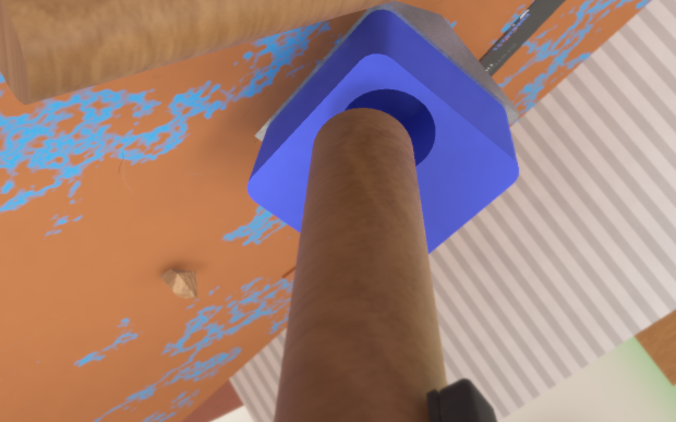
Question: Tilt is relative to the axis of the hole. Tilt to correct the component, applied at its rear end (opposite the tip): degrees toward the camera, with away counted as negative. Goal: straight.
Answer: -6°

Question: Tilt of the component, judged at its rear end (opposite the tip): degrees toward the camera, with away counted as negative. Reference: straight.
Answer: 6°

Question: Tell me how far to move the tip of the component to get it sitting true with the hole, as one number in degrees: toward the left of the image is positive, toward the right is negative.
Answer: -3°

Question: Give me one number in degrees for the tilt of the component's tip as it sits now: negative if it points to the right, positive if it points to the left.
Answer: +3°

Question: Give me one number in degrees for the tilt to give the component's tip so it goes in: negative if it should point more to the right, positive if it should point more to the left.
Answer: -3°

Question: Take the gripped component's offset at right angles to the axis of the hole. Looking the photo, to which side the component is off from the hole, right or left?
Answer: Left

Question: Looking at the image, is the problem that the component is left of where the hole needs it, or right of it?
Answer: It's left of it.

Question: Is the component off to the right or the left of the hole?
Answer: It's off to the left.

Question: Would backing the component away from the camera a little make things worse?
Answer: No
